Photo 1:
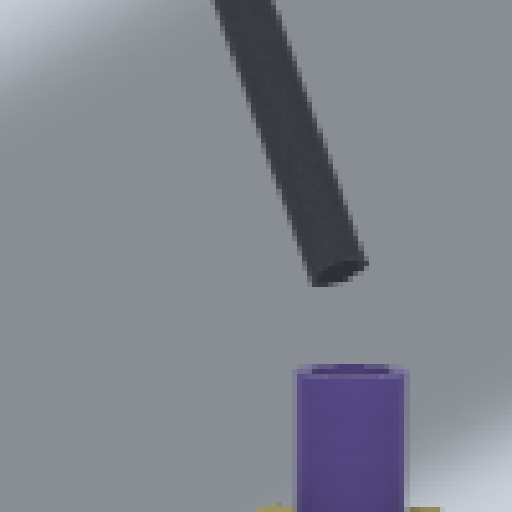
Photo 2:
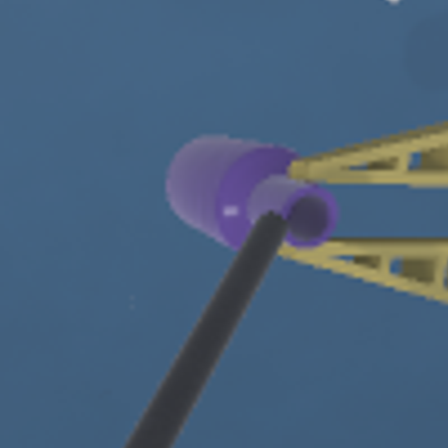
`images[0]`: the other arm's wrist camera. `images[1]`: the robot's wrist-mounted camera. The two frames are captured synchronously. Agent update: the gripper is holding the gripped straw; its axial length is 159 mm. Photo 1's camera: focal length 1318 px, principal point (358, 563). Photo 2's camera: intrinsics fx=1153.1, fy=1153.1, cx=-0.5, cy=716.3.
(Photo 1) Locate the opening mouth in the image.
(351, 370)

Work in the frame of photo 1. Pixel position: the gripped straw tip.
(338, 272)

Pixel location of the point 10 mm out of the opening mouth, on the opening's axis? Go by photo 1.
(352, 272)

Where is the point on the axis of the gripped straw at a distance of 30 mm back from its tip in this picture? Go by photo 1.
(252, 28)

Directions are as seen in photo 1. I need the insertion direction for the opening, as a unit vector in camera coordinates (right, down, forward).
[-0.01, 0.96, 0.29]

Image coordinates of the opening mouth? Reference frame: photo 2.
(308, 218)

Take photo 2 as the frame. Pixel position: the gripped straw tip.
(271, 228)

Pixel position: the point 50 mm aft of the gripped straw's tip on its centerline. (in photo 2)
(199, 355)

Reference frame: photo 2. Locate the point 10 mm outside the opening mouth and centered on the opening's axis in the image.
(321, 222)

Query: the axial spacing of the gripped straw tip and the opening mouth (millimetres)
9.2 mm

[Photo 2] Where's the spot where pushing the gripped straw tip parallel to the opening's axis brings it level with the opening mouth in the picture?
(260, 224)

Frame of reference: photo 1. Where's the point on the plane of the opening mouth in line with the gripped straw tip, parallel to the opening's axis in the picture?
(338, 357)

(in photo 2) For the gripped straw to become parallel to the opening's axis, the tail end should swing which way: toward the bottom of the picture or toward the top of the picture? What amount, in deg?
Up, 18 degrees

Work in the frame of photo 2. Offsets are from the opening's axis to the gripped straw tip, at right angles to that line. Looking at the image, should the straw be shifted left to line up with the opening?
No

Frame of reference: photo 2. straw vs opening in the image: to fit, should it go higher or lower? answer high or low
high

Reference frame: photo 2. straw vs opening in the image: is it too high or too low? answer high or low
low

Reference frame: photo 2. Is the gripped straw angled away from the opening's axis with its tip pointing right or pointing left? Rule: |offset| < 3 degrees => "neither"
Right

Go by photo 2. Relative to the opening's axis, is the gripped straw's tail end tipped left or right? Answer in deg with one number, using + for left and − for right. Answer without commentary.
24

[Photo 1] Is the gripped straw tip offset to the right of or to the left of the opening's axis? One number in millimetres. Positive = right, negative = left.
-1.4

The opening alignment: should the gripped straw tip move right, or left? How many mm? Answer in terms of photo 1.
Right, 1.4 mm
